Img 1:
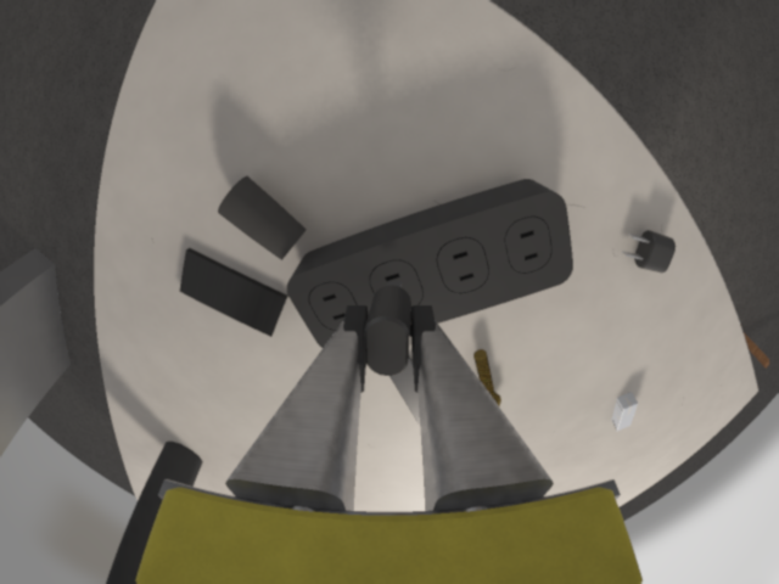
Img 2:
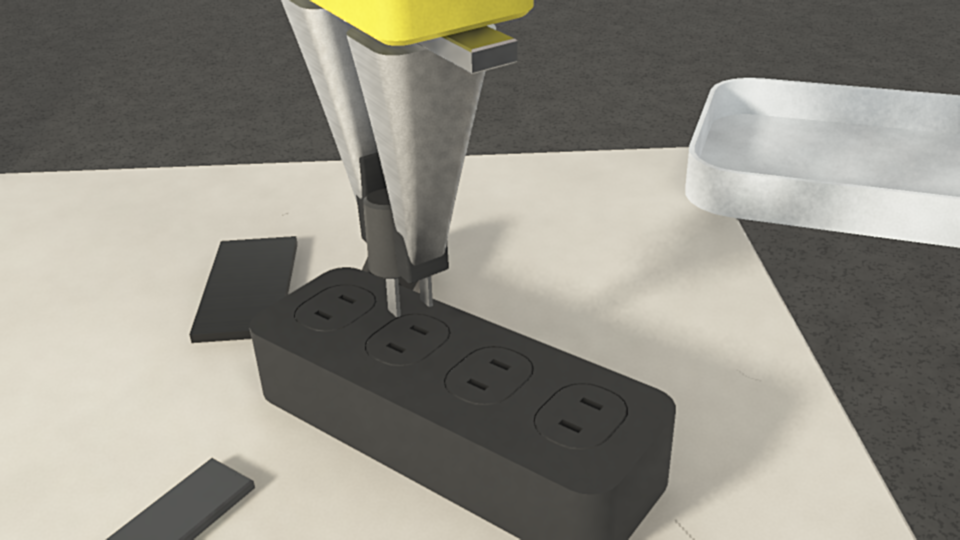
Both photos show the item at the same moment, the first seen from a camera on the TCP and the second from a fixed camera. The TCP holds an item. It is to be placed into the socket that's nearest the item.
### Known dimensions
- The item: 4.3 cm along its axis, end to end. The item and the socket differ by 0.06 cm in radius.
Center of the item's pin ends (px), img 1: [394, 294]
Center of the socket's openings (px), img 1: [396, 287]
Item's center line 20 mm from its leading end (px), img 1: [391, 316]
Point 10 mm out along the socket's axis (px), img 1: [396, 297]
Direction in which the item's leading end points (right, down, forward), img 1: [0.08, -0.46, 0.89]
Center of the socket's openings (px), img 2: [407, 338]
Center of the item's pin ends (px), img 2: [410, 308]
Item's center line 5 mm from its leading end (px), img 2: [409, 296]
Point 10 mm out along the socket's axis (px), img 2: [405, 315]
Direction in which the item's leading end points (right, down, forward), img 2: [0.02, 0.89, 0.46]
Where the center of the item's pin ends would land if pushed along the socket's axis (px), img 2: [413, 334]
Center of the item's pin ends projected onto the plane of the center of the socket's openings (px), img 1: [394, 283]
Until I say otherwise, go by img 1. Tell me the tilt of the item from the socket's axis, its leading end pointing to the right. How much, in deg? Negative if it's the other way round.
4
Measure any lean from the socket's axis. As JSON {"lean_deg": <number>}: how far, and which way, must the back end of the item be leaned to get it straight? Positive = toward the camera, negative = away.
{"lean_deg": -3}
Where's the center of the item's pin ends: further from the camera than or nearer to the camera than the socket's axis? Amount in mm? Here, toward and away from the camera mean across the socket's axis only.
2.6 mm nearer
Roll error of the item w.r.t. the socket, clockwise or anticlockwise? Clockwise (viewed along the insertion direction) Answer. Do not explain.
Clockwise
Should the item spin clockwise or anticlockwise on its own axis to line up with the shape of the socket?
Anticlockwise
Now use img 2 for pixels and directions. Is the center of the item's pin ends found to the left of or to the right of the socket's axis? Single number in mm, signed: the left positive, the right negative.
-1.9
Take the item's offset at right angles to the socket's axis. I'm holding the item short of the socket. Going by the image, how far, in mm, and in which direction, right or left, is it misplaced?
1.9 mm, right
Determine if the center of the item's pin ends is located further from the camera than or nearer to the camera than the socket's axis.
Further
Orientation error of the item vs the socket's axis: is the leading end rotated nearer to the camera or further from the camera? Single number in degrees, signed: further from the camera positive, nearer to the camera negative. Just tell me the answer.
-5
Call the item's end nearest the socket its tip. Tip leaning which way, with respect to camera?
Toward the camera.
